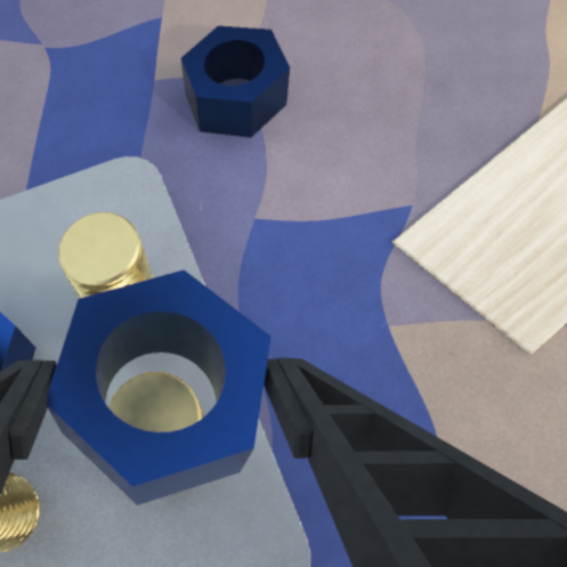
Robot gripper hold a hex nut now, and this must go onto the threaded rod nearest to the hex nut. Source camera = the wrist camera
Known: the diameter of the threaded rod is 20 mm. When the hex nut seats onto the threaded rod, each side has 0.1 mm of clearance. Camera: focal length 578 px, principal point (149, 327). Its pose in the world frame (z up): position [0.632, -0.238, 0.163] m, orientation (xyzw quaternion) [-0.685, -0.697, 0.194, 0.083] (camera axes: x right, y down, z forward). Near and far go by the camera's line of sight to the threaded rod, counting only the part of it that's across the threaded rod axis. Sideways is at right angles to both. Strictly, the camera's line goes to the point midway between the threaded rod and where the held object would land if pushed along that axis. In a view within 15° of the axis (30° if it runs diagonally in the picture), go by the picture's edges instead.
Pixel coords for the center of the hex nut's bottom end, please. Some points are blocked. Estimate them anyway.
(160, 403)
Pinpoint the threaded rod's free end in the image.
(152, 416)
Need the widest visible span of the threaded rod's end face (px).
91
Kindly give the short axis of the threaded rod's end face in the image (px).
87
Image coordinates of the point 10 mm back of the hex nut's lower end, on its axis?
(160, 384)
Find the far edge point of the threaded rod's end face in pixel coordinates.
(132, 379)
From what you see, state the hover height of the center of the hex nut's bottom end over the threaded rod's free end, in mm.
10.1
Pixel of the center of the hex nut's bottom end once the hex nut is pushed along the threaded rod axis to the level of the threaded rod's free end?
(167, 417)
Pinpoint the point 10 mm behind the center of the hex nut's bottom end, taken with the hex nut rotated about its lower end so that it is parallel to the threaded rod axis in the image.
(152, 387)
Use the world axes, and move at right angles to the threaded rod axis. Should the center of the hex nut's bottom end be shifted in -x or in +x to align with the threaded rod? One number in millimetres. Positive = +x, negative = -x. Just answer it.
0.0
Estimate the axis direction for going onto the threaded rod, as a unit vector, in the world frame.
[0.00, 0.00, -1.00]
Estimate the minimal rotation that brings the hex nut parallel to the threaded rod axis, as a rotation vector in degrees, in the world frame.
[7, 3, 0]
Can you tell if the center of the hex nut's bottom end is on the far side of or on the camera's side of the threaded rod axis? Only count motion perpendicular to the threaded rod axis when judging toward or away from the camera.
Camera's side
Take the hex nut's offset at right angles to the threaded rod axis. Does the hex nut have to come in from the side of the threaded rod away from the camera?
No
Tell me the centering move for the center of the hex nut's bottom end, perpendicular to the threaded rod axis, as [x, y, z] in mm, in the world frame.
[0.0, -3.0, 0.0]
